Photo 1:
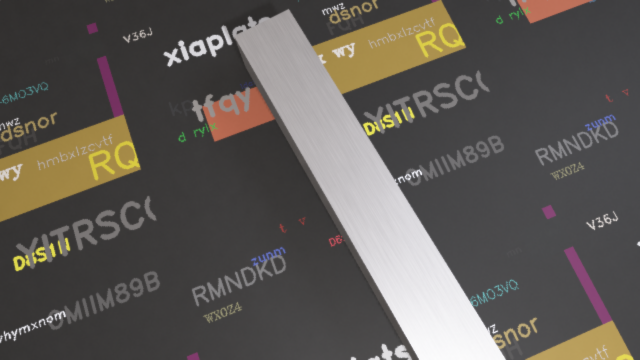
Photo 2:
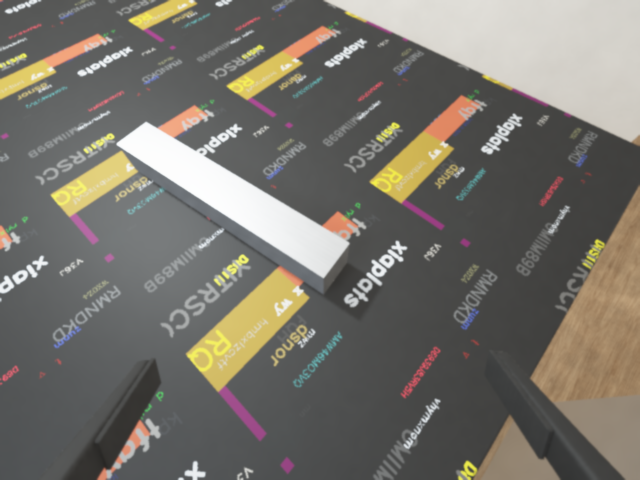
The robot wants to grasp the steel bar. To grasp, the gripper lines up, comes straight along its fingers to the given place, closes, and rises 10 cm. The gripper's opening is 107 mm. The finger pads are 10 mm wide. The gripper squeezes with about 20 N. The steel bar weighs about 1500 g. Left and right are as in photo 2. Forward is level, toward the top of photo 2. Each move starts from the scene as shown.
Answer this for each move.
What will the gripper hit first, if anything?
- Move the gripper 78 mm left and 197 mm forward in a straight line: Nothing
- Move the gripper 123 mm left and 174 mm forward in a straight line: Nothing
